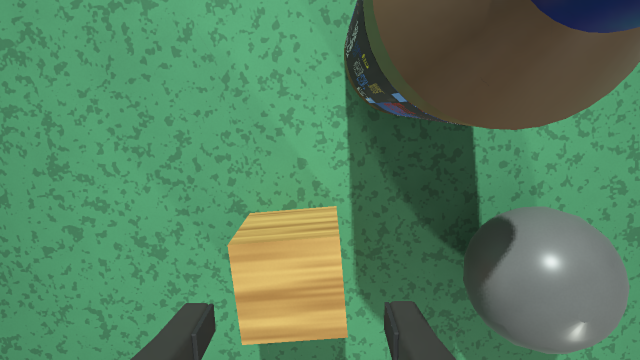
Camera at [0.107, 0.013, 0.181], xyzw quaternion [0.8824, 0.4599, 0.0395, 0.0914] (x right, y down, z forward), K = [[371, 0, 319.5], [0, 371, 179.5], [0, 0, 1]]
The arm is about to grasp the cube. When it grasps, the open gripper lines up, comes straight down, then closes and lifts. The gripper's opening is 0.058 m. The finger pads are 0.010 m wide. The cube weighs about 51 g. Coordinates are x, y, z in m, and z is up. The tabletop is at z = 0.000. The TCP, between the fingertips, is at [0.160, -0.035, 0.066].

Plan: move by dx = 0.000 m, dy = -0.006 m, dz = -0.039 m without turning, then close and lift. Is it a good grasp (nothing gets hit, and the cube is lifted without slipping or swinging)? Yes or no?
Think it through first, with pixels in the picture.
Open fingertips: [229, 276] and [359, 275]
Their height above the table: 0.027 m
Way in: clear.
The fingers overlap it by 0.017 m from their tips.
Width at the pads: 0.044 m
Once gripped, the pads press on it head-on.
Weight: about 51 g
Center of mass: [293, 268], 0.001 m horizontally from the middle of where it's gripped
The pads can hold that.
Answer: Yes
